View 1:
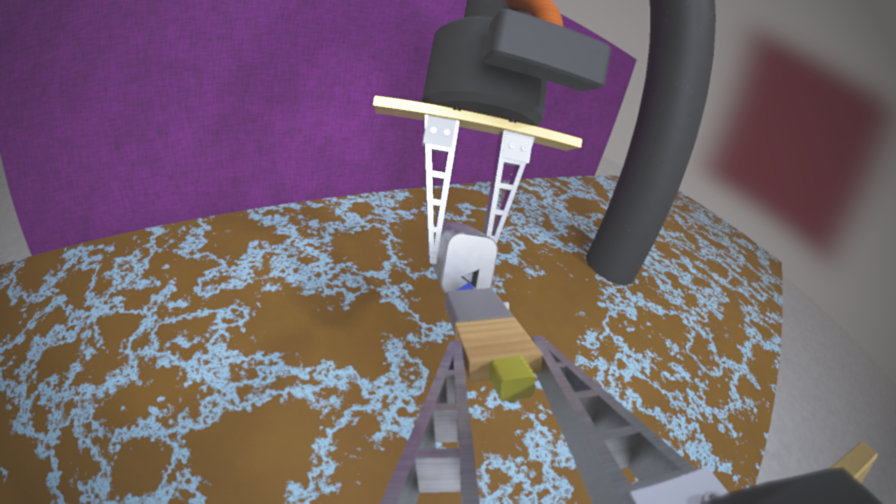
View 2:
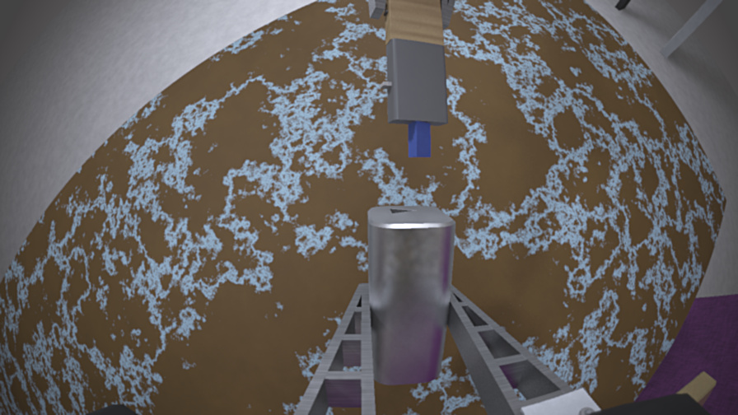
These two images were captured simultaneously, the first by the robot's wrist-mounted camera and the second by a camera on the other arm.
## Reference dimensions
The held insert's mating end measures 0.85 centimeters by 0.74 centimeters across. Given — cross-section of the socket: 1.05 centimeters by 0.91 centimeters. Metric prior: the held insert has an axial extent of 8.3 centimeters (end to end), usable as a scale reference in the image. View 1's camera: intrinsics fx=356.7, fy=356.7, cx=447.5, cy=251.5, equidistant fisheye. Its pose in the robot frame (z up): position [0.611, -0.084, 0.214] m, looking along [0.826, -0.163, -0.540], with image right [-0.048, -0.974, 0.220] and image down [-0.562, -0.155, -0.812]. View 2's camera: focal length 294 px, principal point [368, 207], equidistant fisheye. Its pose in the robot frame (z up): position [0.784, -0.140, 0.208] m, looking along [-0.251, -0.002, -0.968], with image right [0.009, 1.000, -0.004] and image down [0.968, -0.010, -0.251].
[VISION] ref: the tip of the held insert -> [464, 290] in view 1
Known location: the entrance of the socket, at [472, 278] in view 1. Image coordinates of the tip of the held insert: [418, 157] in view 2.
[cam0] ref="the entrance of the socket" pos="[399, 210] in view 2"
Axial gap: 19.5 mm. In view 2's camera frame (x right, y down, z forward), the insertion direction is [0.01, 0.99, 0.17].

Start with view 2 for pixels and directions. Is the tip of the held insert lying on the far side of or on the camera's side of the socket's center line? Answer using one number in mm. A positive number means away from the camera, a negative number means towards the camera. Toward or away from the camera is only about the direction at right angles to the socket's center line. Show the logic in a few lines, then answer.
View 2: tip at [418, 157], socket at [399, 210]
View 1: tip at [464, 290], socket at [472, 278]
Let g be the gap along the axis, d the offset away from view 2's camera, and s the offset to the right in view 2
s ≈ 7.0 mm
In view 2 it looks 19.6 mm out along the axis: 0.98 g + 0.18 d - 0.01 s = 19.6
In view 1 it looks -6.2 mm across the axis (right is positive): -0.83 d - 0.55 s = -6.2
Solving: g = 19.6 mm, d = 2.8 mm
Final answer: 2.8
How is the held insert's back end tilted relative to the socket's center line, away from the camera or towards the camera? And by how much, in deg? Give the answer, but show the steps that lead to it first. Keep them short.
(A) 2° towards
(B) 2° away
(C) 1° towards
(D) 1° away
If it were straight, the held insert would be seen about 90° from end-on
It's seen about 92° from end-on
Its back end leans 92 - 90 = 2° away from the camera, so its tip points towards the camera
Final answer: B
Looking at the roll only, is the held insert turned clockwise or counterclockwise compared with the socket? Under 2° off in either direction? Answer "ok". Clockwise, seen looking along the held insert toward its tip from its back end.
Counterclockwise
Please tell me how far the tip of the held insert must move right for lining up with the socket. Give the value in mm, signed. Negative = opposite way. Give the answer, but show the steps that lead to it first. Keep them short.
Tip at [418, 157], socket at [399, 210]
Gap along the axis ≈ 19.5 mm
Pushed straight in, it lands at [418, 209]
Its miss has a component of 18.9 px right
Scale that way ≈ 2.68 px/mm
Offset = 18.9 / 2.68 = 7.1 mm
Final answer: -7.1
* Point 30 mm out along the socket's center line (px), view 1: [485, 295]
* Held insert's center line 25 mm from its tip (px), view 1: [475, 309]
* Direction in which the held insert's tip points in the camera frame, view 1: [-0.13, -0.22, 0.97]
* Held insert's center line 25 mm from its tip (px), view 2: [417, 91]
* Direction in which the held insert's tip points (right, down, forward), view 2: [0.01, 0.99, 0.13]
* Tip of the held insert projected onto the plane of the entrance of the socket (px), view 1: [457, 279]
